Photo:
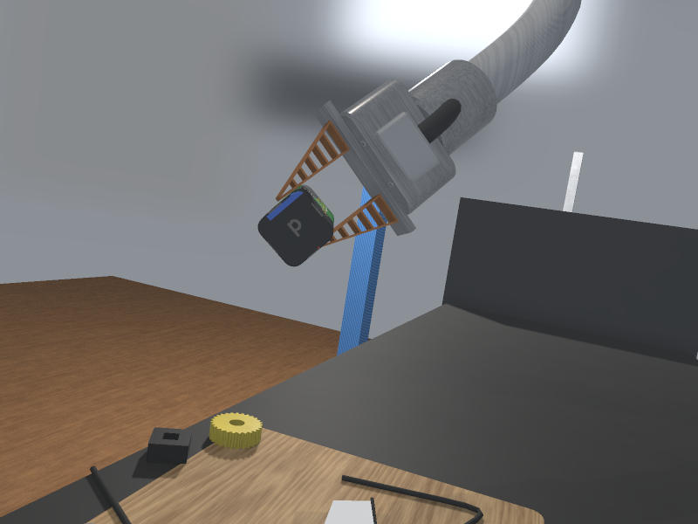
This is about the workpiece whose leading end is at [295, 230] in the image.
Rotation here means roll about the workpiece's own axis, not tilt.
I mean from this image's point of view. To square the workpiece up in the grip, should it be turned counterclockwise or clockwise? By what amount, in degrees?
clockwise, 5°

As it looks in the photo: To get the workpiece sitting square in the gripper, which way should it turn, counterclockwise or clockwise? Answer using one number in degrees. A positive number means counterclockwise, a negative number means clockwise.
-5

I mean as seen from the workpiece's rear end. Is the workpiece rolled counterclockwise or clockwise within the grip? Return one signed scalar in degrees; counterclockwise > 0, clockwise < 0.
-5
